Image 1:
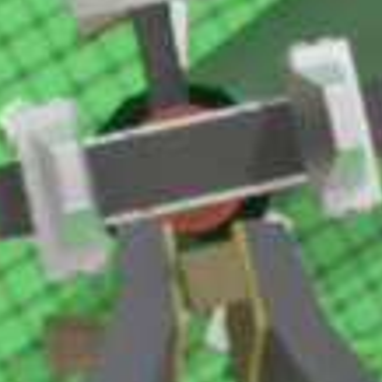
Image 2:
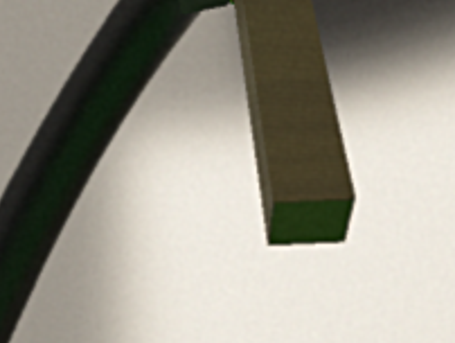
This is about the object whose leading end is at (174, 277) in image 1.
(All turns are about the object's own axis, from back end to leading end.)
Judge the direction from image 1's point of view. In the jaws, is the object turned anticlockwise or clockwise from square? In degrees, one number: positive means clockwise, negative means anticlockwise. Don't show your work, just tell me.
-12
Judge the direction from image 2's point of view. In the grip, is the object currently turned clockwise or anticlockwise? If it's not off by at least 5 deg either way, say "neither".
Clockwise
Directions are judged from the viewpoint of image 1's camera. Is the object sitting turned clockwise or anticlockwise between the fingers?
Anticlockwise
